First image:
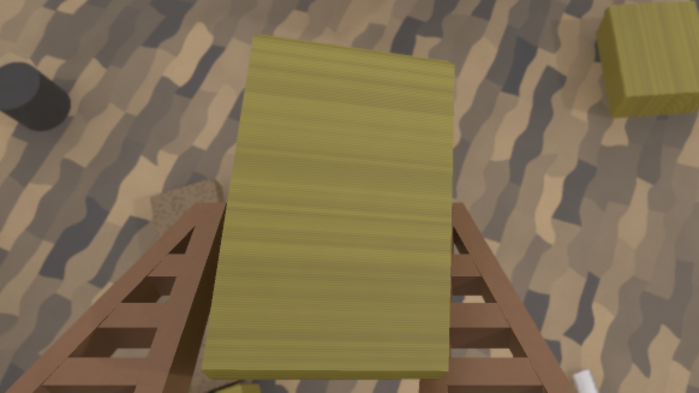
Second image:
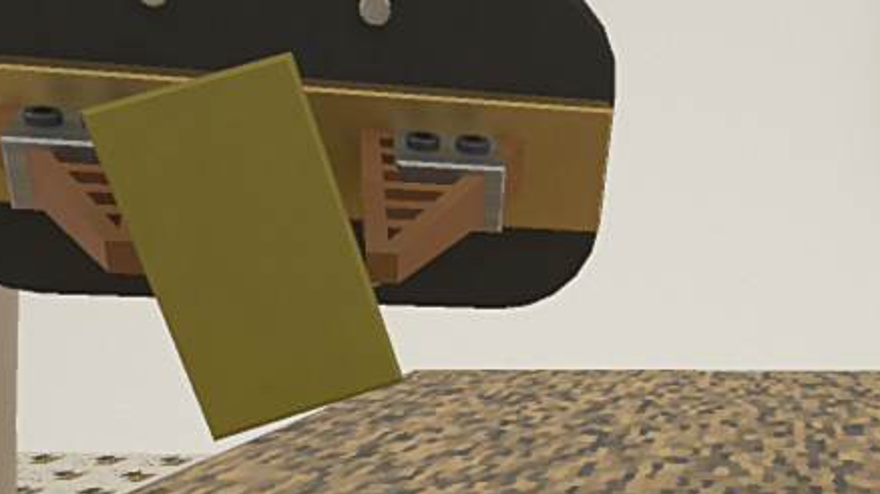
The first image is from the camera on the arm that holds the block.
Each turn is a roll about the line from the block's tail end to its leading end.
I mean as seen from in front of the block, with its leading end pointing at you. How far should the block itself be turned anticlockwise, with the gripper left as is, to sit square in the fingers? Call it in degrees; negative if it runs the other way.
-19.0
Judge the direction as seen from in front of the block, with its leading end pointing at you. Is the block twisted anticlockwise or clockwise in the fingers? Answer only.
anticlockwise
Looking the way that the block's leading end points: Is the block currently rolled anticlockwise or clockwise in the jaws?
clockwise
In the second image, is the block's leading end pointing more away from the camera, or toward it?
toward
